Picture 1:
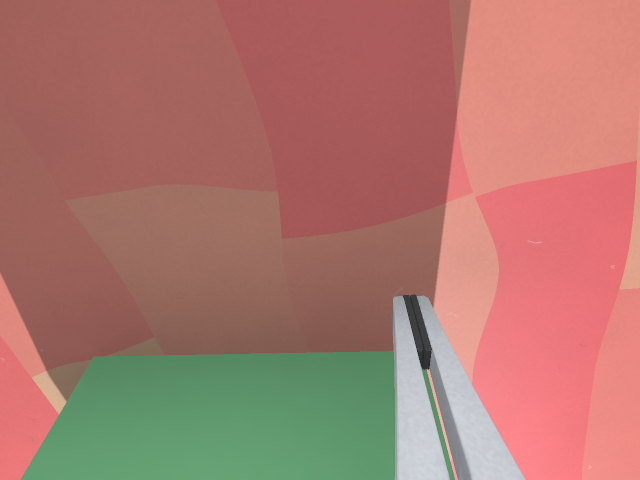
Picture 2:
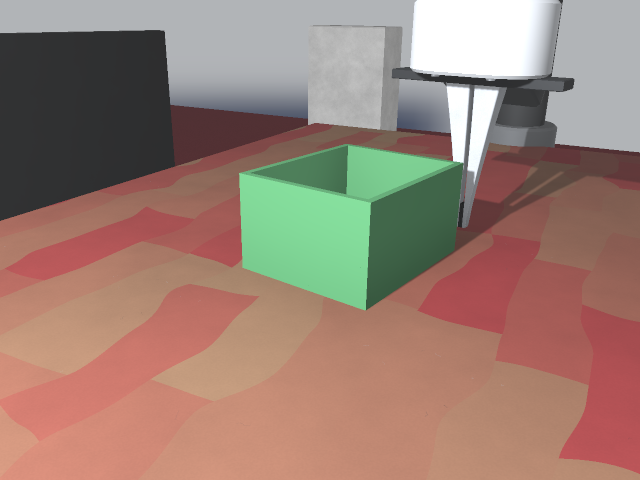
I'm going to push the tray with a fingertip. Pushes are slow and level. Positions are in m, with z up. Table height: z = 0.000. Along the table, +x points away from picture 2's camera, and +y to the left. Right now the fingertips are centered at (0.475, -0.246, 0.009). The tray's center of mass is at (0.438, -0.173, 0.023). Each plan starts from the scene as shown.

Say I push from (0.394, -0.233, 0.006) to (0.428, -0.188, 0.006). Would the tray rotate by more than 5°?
No.

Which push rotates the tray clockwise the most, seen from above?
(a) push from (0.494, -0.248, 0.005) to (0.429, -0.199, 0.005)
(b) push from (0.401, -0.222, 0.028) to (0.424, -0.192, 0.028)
(a)

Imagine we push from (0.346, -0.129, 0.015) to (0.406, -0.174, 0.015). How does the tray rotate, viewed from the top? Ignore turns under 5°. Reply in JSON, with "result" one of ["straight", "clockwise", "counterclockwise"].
{"result": "counterclockwise"}

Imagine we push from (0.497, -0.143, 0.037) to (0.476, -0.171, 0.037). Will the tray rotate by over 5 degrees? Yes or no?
Yes

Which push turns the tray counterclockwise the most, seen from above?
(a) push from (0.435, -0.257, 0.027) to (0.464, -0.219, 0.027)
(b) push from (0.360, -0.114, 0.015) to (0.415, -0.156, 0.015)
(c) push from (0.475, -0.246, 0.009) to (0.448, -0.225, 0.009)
(a)

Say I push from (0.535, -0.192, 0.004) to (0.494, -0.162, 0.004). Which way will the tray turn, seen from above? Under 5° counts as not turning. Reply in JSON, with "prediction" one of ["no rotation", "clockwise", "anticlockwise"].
{"prediction": "anticlockwise"}

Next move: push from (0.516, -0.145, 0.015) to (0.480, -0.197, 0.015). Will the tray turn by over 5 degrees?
Yes.

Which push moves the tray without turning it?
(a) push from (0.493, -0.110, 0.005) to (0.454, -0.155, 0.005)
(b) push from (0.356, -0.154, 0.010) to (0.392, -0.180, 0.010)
(a)

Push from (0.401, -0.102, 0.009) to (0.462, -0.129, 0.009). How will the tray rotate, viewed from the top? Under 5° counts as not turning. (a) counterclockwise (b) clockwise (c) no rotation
b

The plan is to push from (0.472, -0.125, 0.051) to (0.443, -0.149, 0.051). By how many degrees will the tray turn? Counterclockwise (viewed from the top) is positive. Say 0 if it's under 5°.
9
